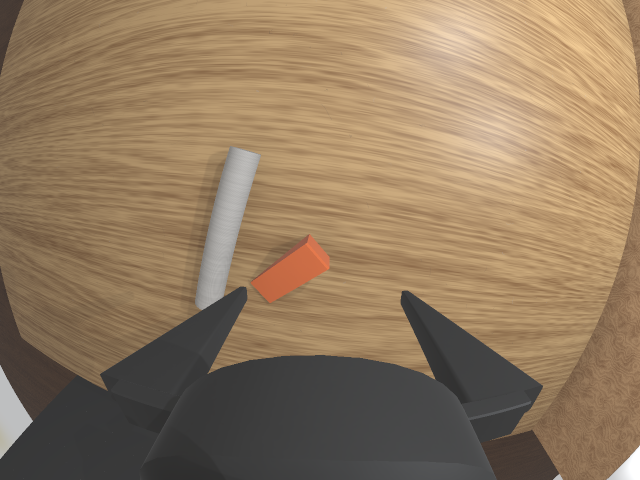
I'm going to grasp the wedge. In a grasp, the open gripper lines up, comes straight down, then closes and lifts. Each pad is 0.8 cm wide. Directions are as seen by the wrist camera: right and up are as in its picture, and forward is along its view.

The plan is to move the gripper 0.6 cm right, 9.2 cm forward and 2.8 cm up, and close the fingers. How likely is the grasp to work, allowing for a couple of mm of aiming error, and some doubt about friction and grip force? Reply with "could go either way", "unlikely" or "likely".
unlikely

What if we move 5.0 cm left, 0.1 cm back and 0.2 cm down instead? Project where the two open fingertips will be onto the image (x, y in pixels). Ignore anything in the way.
(162, 292) and (301, 303)

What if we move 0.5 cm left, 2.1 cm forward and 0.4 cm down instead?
(248, 292) and (382, 296)

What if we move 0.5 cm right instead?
(257, 293) and (410, 296)

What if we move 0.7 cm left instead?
(233, 292) and (387, 297)
